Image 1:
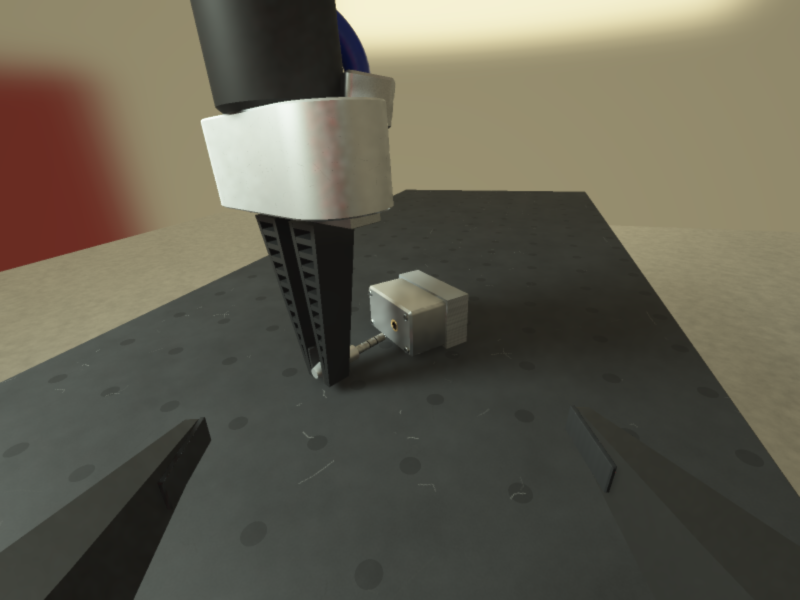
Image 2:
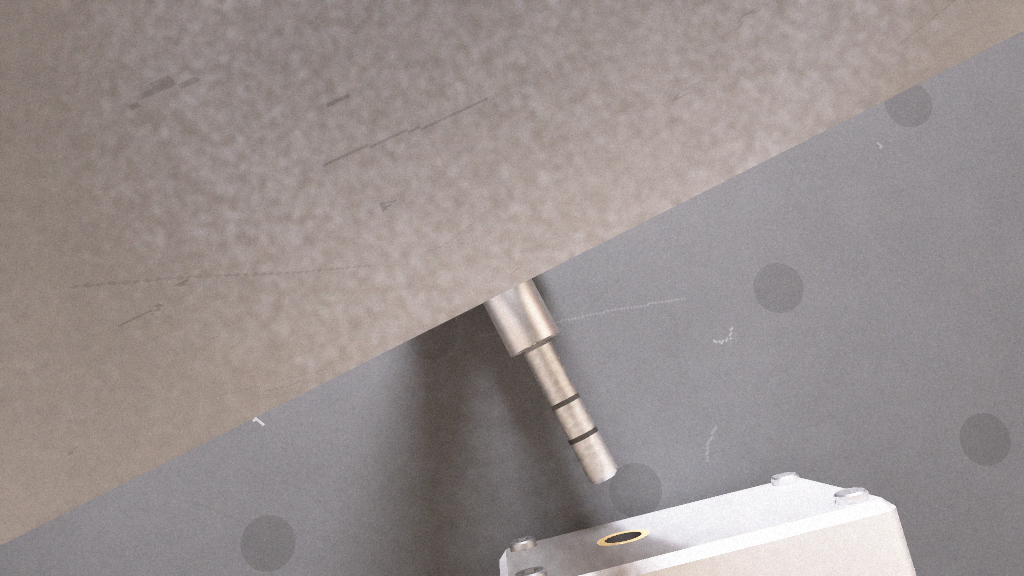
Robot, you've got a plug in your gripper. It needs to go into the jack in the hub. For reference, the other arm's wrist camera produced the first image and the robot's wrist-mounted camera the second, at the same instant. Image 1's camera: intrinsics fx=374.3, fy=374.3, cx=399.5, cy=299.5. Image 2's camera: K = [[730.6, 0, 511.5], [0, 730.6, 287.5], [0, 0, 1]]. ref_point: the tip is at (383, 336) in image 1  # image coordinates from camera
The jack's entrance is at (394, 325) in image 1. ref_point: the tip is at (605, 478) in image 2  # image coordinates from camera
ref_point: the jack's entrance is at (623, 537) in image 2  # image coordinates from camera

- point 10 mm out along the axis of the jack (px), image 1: (383, 329)
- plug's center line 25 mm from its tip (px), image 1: (359, 349)
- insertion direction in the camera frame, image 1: [0.85, -0.24, 0.47]
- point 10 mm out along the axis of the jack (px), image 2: (610, 484)
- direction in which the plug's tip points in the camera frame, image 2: [0.46, 0.88, -0.14]
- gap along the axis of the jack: 10.3 mm
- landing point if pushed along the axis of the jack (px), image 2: (618, 531)
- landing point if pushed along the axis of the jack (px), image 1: (394, 332)

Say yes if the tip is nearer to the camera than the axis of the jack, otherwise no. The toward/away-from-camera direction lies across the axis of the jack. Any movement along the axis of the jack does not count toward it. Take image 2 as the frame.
no

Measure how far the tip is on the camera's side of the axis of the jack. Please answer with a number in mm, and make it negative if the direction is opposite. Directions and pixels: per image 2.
-6.5

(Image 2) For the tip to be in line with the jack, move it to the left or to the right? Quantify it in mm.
0.6 mm right

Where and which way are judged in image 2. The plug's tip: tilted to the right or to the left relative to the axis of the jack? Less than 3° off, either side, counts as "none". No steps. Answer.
right

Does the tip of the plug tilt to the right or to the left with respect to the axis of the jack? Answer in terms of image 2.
right

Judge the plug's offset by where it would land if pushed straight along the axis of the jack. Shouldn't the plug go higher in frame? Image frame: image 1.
Yes

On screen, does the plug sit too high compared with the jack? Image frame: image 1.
No
